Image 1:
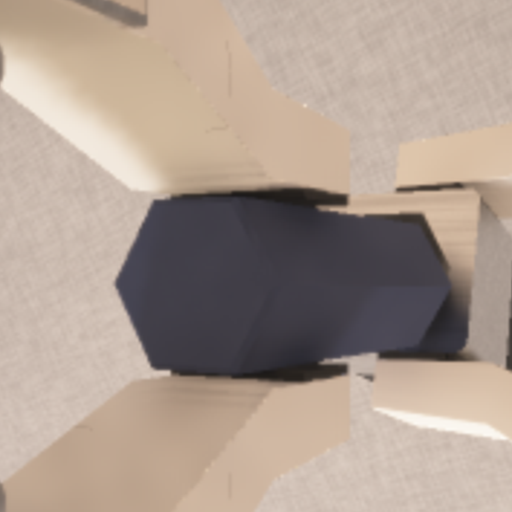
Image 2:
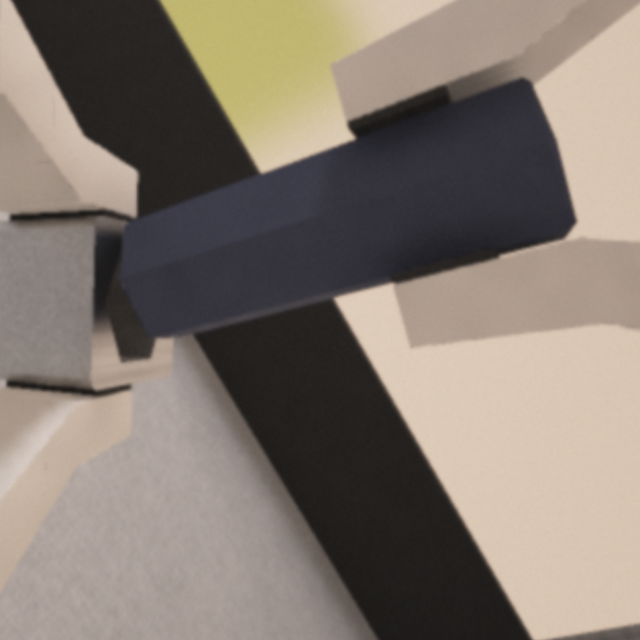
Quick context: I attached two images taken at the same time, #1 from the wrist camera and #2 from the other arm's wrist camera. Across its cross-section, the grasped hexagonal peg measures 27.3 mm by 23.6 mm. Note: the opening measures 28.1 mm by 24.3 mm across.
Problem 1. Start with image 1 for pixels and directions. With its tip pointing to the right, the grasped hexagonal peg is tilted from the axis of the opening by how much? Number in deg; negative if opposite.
+2
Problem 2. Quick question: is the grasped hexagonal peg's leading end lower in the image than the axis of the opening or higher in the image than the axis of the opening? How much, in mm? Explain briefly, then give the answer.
Tip at [387, 284], opening at [384, 269]
Gap along the axis ≈ 3.8 mm
Pushed straight in, it lands at [394, 289]
Its miss has a component of 21.5 px toward the bottom of the picture
Scale that way ≈ 4.66 px/mm
Offset = 21.5 / 4.66 = 4.6 mm
So: 4.6 mm lower
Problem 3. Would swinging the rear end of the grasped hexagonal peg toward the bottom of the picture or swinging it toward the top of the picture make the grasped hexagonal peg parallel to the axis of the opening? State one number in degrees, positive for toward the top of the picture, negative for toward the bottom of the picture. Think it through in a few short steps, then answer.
Tip at [387, 284]
50 mm back along its center line: [264, 284]
If it were straight, that would be at [269, 196]
The difference has a component of 82.6 px toward the bottom of the picture
At about 6.07 px/mm, that's 82.6 / 6.07 = 13.6 mm
Its rear end leans asin(13.6 / 50) = 16° that way, so its tip points toward the top of the picture
So: +16
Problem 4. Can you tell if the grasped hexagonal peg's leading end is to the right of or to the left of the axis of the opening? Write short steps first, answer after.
Tip at [387, 284], opening at [384, 269]
Gap along the axis ≈ 3.8 mm
Pushed straight in, it lands at [394, 289]
Its miss has a component of 8.9 px to the right
Scale that way ≈ 4.67 px/mm
Offset = 8.9 / 4.67 = 1.9 mm
So: right
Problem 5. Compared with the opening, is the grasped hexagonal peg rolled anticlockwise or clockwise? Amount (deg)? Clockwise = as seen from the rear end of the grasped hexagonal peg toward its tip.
1° clockwise
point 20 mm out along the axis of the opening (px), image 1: [345, 239]
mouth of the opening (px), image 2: [137, 303]
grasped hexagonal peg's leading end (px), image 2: [148, 283]
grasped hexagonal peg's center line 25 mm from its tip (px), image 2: [265, 247]
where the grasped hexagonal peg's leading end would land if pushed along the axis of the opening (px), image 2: [132, 283]
